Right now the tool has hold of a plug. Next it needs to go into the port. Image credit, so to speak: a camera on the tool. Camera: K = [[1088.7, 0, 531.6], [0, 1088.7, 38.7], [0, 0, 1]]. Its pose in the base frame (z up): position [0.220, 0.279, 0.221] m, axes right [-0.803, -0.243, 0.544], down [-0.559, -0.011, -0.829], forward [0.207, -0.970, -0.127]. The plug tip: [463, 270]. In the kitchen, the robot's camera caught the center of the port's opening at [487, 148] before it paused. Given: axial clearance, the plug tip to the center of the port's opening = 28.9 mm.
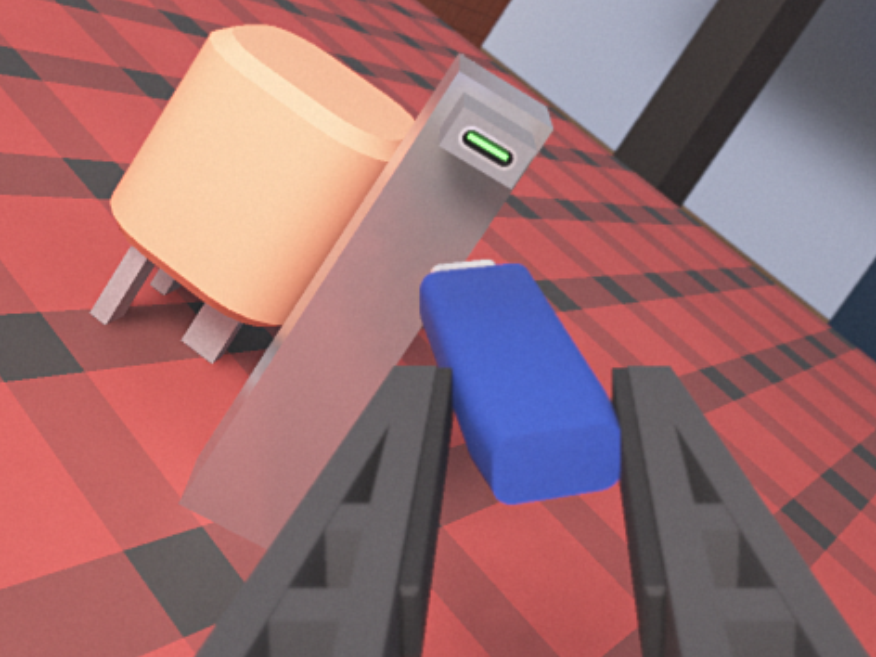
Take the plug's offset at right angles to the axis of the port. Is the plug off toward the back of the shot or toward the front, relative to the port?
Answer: Toward the back

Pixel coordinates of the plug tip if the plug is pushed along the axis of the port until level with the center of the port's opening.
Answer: [462, 192]

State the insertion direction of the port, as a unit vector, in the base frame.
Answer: [0.36, -0.93, 0.00]

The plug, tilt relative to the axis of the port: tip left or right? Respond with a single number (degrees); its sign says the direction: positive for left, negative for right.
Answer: 11

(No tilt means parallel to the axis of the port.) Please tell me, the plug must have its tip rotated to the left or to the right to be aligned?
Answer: To the right.

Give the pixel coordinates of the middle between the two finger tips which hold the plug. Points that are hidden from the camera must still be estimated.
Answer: [532, 393]

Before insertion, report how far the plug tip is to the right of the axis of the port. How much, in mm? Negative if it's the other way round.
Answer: -4.1

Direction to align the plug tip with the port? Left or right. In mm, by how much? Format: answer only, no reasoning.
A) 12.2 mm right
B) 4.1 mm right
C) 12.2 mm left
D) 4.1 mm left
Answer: B

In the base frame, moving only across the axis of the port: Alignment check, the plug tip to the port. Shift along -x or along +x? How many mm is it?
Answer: +x, 0.5 mm

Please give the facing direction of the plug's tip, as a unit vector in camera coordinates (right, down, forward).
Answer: [-0.25, -0.19, 0.95]

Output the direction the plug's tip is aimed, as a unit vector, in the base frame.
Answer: [0.50, -0.86, -0.10]

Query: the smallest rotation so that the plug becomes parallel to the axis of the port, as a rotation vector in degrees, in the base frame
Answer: [-6, -2, -9]

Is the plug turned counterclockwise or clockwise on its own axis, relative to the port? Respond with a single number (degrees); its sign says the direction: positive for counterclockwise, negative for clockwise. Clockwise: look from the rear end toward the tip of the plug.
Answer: 33
